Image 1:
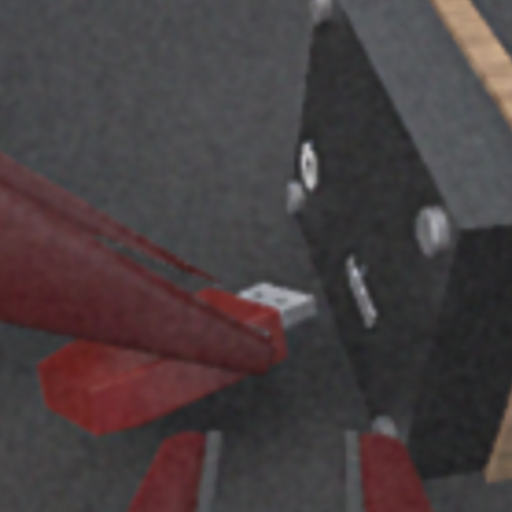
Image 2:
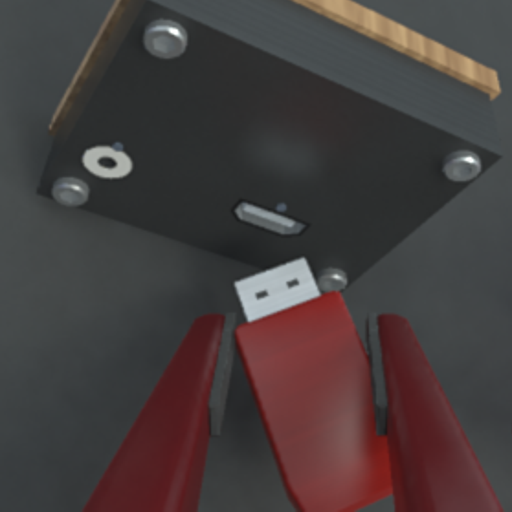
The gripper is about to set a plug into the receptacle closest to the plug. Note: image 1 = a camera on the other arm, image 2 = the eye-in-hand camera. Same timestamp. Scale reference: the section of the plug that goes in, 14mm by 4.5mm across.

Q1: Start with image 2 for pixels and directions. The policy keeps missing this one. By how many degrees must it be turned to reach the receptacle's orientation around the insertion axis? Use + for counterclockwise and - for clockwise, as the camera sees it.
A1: -31°

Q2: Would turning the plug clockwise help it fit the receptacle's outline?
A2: Yes.

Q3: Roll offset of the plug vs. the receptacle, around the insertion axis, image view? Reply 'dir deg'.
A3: ccw 31

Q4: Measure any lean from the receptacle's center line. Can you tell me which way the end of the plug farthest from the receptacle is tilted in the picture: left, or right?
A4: Right

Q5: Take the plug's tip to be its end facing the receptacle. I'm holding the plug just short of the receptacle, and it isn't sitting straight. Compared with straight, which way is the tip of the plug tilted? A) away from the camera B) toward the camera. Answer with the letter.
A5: B

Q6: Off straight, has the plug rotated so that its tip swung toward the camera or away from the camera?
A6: Toward the camera

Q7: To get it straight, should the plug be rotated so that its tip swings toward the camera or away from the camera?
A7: Away from the camera

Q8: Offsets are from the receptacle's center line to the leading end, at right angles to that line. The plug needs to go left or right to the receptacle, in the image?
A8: Left
